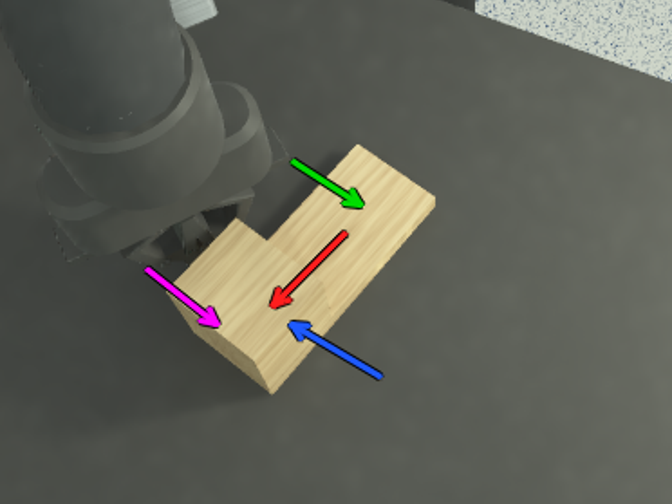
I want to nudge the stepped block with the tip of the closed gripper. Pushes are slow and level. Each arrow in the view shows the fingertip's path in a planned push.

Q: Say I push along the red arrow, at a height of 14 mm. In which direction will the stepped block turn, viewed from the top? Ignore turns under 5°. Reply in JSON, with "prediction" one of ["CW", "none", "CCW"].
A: {"prediction": "none"}
